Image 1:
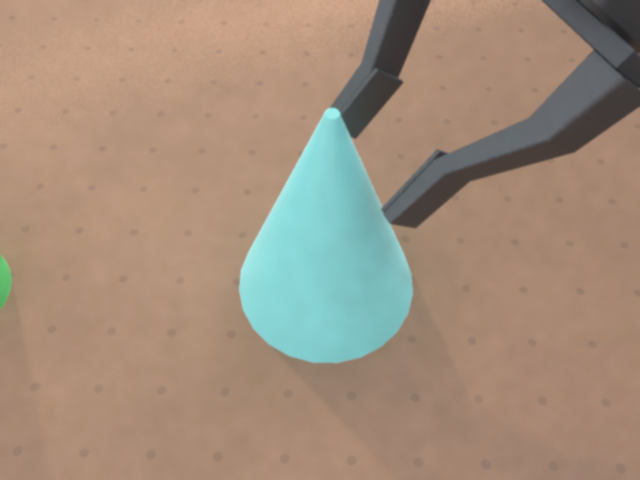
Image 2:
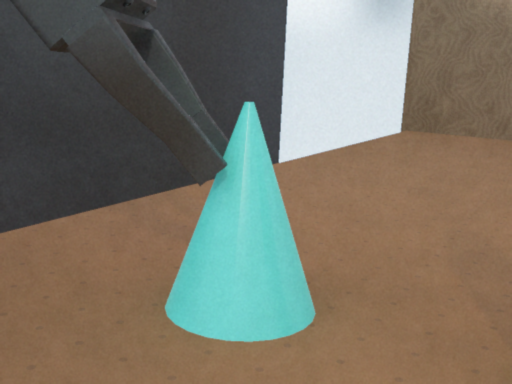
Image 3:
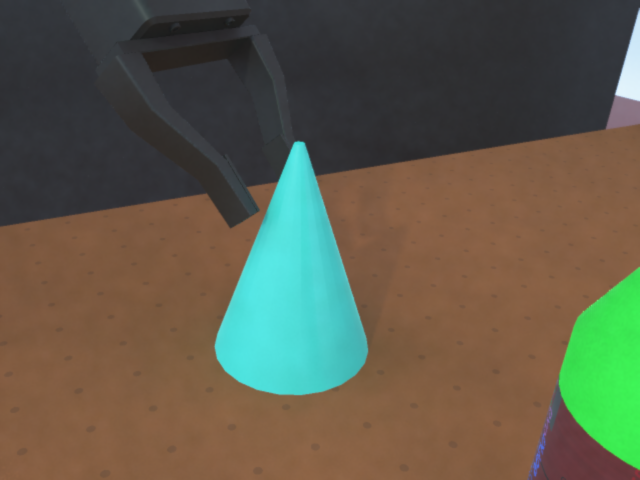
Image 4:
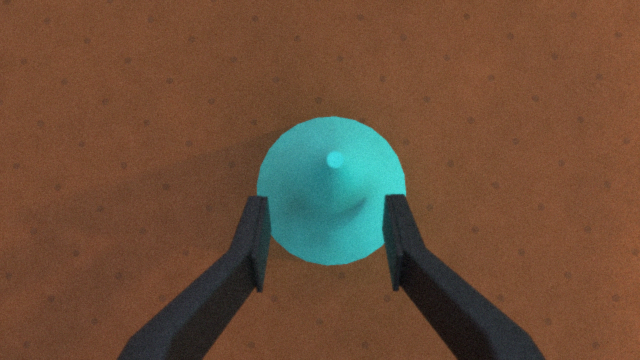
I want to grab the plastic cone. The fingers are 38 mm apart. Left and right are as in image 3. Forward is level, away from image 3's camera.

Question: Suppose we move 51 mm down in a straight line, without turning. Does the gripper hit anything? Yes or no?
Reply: Yes
